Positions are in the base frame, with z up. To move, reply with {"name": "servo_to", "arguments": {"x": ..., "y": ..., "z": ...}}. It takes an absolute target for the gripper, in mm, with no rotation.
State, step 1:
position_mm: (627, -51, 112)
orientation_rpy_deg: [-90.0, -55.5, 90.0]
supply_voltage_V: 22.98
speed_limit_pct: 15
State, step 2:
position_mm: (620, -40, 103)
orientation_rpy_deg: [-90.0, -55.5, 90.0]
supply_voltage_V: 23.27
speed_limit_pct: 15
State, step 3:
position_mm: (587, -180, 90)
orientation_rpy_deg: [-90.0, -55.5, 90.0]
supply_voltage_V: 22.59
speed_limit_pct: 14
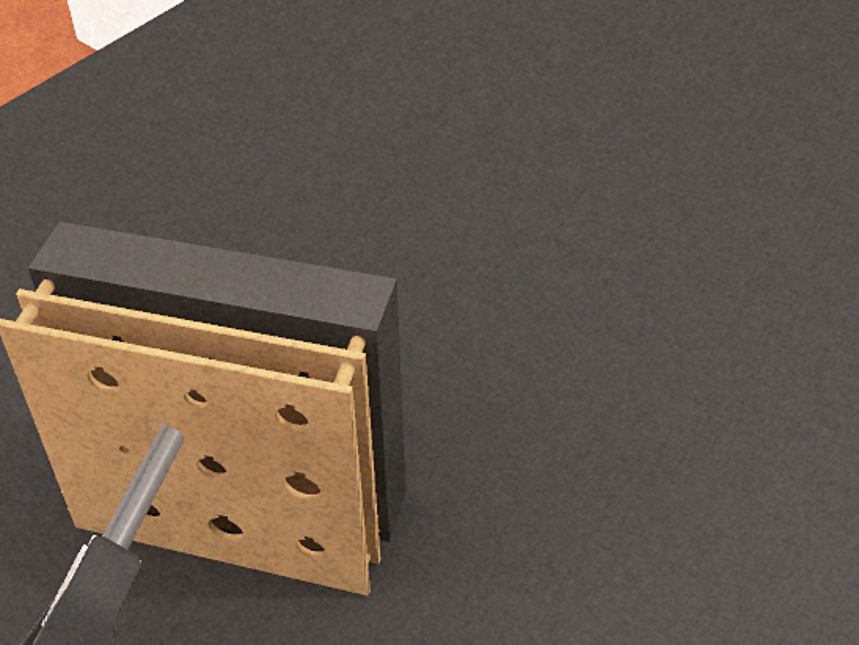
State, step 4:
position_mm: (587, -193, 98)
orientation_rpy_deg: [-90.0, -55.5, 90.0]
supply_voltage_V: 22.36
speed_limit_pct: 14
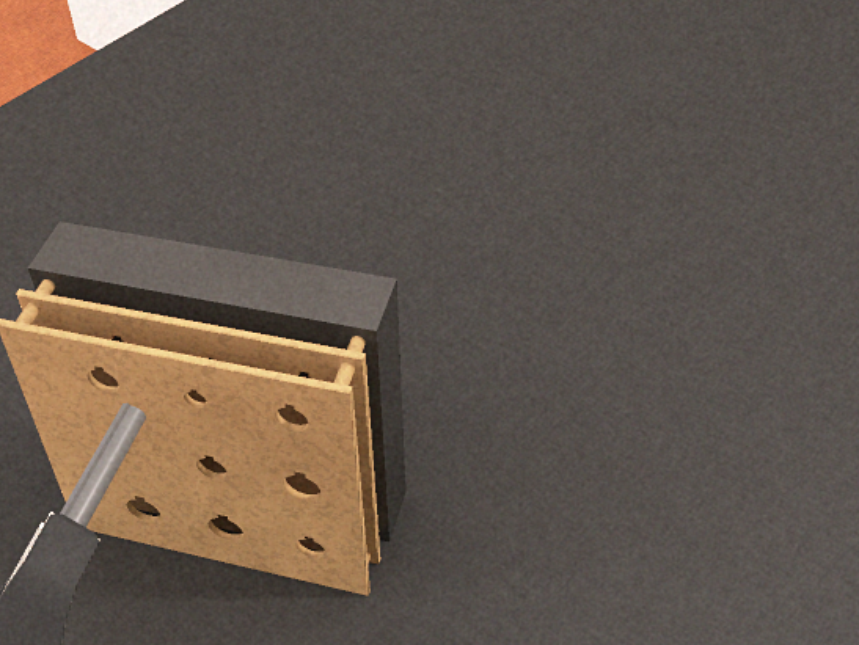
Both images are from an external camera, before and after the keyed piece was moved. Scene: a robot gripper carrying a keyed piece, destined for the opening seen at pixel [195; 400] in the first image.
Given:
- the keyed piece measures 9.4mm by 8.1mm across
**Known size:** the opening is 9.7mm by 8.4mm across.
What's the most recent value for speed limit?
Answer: 14%

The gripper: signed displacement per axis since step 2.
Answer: (-33, -153, -5)

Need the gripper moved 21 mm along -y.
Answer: {"name": "servo_to", "arguments": {"x": 587, "y": -214, "z": 98}}
